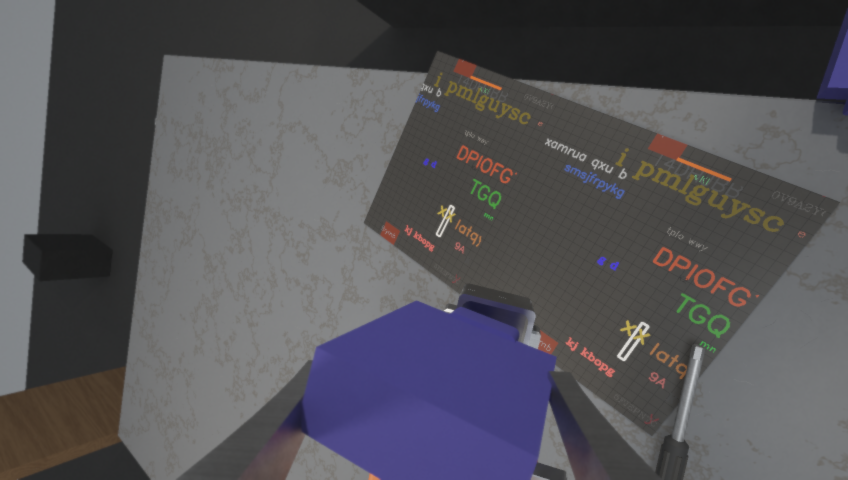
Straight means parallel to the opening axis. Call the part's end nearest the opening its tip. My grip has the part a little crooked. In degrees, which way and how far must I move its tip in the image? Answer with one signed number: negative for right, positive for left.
11°

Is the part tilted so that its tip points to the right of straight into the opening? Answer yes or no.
yes

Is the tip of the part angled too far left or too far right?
Too far right

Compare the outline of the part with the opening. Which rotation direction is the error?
Clockwise

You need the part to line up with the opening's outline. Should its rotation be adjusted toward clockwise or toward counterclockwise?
It should be adjusted toward counterclockwise.

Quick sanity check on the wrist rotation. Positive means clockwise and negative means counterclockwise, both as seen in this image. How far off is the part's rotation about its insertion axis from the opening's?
4°

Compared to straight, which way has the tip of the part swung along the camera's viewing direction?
Away from the camera

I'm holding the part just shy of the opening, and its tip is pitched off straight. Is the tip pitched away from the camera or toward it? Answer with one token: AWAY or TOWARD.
AWAY

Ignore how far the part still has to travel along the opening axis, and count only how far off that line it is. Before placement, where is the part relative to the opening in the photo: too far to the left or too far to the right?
It's too far to the left.

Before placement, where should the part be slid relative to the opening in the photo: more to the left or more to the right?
It should be slid more to the right.

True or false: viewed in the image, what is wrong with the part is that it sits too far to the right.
False

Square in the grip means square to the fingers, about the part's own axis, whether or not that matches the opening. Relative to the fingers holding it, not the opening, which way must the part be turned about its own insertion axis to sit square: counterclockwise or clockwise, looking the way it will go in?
Counterclockwise
